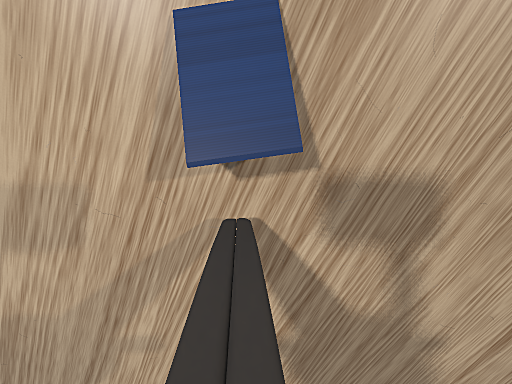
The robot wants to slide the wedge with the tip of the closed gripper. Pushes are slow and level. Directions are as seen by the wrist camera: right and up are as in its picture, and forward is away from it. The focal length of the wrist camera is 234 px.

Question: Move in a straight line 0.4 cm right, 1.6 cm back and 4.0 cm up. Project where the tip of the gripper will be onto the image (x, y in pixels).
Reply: [242, 134]

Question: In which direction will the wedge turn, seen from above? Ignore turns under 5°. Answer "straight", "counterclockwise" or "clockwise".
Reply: straight
